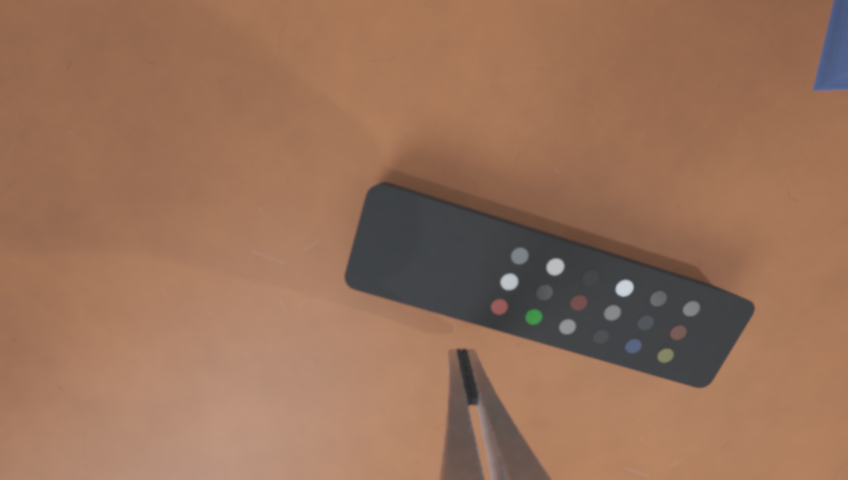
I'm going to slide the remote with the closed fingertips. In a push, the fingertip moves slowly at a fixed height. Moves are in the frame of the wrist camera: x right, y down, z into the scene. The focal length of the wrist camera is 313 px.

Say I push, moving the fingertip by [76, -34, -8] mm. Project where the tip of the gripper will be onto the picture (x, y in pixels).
[632, 283]

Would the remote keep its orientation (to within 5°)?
No.
